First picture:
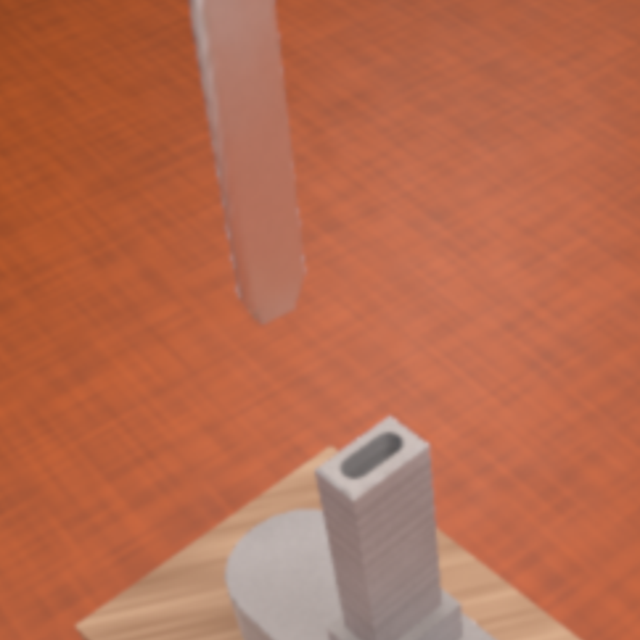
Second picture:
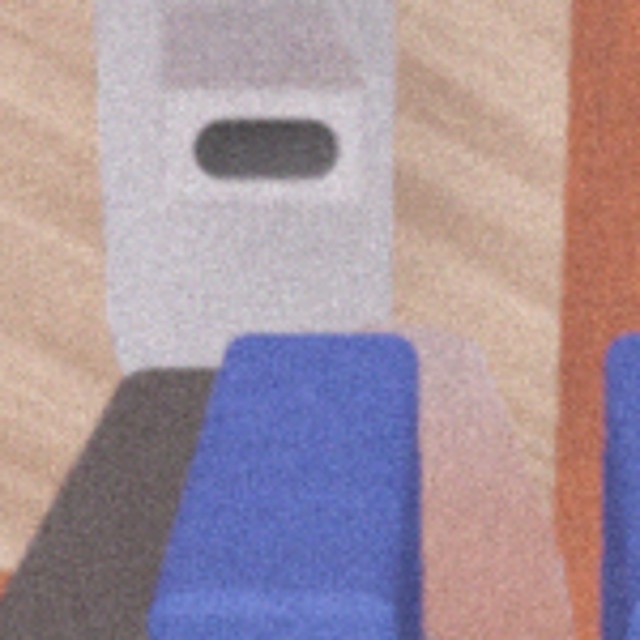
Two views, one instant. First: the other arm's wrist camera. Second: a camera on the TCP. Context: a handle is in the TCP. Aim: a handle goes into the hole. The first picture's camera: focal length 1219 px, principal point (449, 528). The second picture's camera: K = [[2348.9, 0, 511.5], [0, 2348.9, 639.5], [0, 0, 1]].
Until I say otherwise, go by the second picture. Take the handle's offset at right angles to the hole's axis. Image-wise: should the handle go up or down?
Up

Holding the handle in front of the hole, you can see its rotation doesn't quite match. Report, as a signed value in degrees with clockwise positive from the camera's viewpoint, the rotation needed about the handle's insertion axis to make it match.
-6 degrees

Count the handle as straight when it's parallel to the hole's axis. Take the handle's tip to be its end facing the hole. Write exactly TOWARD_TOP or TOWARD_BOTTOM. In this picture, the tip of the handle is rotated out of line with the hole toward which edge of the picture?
TOWARD_BOTTOM

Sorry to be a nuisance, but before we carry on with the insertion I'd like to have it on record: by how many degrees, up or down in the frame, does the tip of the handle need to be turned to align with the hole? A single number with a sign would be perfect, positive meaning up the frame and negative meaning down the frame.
+2°

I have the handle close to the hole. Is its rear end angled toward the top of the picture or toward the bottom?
Top

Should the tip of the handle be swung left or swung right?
It should be swung left.

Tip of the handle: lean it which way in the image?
Left

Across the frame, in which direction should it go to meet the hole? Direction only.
left

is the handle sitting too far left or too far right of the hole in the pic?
too far right

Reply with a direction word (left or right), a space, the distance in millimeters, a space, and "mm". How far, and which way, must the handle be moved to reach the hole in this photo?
left 6 mm
